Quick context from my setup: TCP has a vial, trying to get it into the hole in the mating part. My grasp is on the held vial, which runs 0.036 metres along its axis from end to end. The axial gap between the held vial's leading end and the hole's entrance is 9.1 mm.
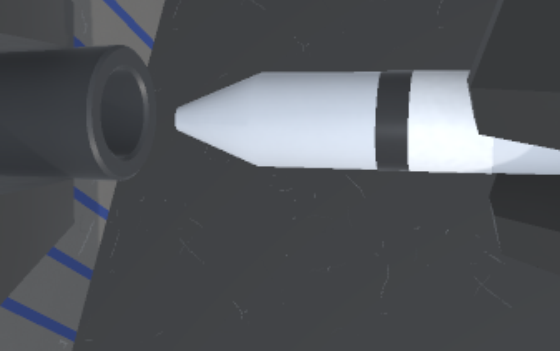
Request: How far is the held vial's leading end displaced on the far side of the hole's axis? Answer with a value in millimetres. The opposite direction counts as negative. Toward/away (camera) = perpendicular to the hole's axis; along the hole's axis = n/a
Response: -5.8
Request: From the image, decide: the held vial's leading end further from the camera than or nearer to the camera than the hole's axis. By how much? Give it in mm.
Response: 5.8 mm nearer
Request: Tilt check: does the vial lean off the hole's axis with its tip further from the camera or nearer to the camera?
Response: nearer
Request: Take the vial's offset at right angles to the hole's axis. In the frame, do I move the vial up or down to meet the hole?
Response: up
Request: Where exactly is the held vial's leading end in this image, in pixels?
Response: (178, 118)
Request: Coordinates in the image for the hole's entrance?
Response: (125, 112)
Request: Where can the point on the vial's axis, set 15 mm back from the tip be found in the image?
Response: (342, 120)
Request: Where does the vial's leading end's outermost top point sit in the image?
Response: (178, 107)
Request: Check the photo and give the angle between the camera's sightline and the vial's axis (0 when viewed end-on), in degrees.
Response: 75
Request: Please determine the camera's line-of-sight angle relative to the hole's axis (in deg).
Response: 60
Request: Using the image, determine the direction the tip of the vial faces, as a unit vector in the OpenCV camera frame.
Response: [-0.91, -0.04, 0.42]
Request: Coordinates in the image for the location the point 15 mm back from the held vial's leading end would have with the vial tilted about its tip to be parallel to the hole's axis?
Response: (333, 117)
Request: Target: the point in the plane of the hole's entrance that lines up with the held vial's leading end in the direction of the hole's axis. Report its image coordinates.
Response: (96, 119)
